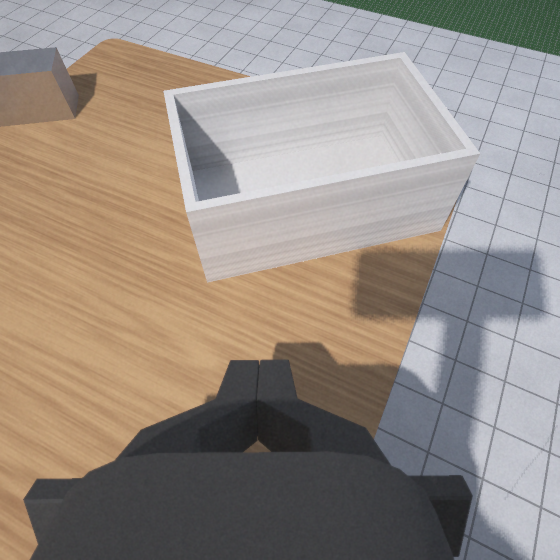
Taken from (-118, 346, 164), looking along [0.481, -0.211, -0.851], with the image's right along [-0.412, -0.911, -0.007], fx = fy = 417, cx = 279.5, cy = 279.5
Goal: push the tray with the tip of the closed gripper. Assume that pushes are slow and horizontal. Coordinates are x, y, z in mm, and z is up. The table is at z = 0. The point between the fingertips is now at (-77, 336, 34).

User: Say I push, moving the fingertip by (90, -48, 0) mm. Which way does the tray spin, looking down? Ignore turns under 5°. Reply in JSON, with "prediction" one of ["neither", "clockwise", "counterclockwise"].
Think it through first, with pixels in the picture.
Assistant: The push goes from (260, 380) to (281, 157).
In the picture, it goes mostly up.
The center of mass is at (308, 172). Projected to the push's height, it's at (309, 147).
The push's line passes left of the center of mass.
Pushing up, left of the center of mass, turns it clockwise.
Answer: {"prediction": "clockwise"}
